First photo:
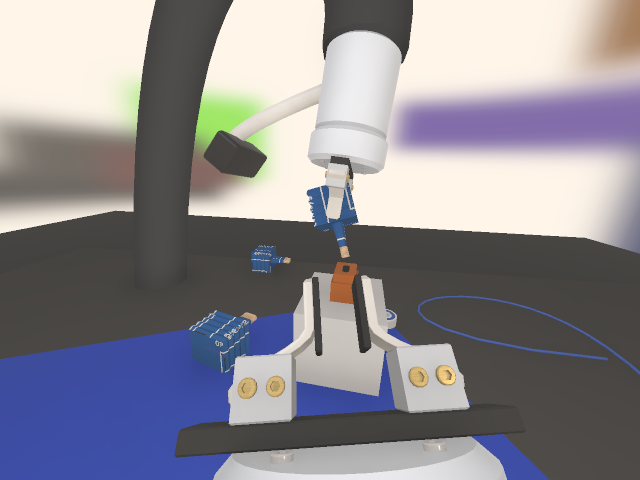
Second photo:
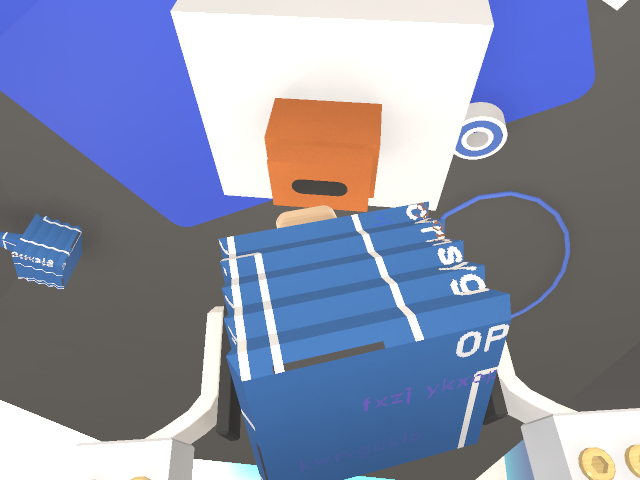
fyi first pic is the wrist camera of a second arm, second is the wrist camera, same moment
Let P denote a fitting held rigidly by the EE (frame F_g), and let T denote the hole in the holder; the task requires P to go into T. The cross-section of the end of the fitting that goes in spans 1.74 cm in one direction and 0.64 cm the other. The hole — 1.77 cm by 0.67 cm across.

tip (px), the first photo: (345, 257)
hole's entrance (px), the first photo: (346, 268)
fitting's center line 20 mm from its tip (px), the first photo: (340, 236)
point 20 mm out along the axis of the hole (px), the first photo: (347, 249)
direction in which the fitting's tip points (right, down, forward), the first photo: [0.22, 0.97, -0.11]
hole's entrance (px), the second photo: (319, 187)
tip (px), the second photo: (304, 217)
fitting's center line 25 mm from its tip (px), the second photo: (324, 269)
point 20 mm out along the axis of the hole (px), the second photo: (311, 239)
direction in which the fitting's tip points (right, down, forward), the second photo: [-0.23, -0.55, 0.80]
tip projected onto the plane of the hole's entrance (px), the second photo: (310, 185)
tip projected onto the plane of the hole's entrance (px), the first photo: (344, 269)

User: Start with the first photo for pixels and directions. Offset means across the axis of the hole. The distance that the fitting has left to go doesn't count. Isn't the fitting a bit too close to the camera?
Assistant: Yes

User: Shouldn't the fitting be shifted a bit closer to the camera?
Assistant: No

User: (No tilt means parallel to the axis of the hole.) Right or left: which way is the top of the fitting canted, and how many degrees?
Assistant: Left, 18 degrees

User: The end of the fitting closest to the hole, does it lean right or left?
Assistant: It leans right.

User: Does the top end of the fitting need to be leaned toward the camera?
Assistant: Yes

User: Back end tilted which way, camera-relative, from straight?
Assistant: Away from the camera.

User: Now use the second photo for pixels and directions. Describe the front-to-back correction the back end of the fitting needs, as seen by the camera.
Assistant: Leaning away from the camera

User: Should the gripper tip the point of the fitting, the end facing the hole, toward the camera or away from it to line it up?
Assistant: Toward the camera

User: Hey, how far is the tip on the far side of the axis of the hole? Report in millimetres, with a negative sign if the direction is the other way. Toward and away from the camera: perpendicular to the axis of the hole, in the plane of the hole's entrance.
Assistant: -0.5
